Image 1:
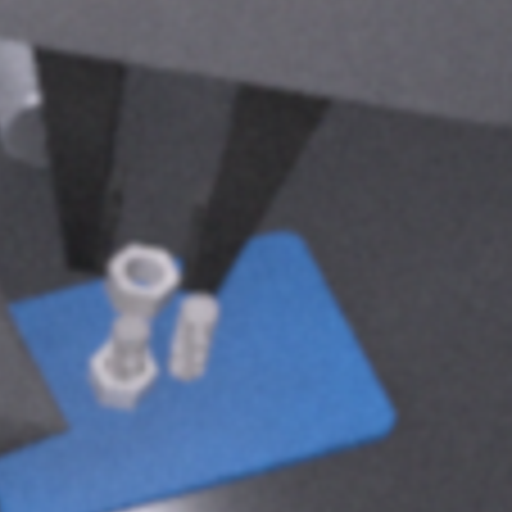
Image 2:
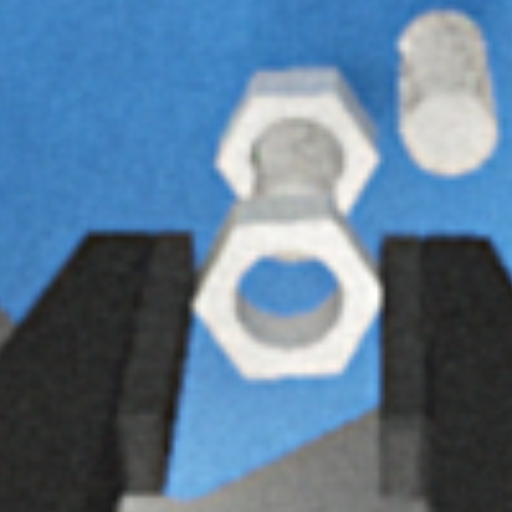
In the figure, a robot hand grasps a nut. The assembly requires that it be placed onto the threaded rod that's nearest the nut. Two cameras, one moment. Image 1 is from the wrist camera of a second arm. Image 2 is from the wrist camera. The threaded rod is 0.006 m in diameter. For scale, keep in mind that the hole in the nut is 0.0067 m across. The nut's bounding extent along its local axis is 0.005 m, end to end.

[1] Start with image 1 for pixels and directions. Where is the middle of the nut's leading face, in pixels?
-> [137, 295]
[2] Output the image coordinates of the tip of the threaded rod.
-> [131, 328]
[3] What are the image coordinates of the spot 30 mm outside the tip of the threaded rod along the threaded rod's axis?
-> [157, 192]
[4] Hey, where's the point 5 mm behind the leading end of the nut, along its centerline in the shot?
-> [144, 271]
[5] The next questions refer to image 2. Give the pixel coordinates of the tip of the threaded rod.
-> [291, 223]
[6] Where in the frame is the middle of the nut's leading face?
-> [286, 266]
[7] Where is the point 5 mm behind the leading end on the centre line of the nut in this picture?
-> [288, 300]
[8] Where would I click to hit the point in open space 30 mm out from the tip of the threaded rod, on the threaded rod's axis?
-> [268, 490]
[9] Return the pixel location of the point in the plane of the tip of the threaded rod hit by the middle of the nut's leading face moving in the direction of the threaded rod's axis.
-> [291, 214]
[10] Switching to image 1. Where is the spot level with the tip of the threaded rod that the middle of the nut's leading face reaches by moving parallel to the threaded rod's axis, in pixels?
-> [132, 325]
